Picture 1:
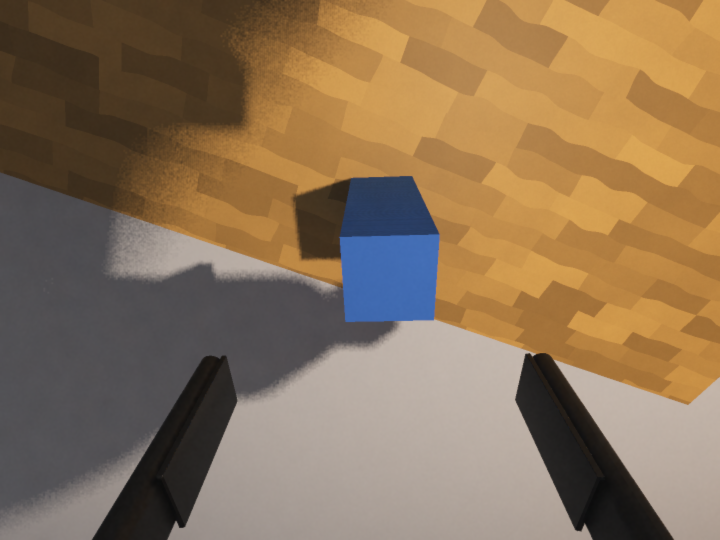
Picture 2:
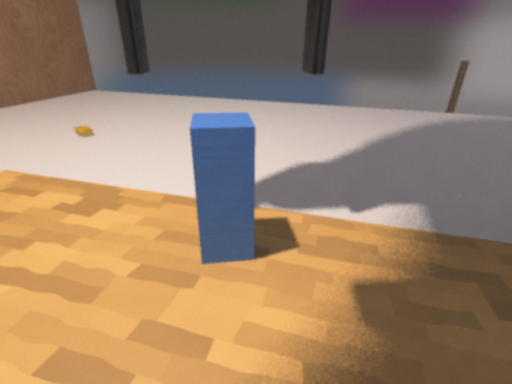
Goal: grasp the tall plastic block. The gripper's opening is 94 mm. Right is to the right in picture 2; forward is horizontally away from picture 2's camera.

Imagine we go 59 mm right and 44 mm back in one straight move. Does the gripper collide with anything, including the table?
No.
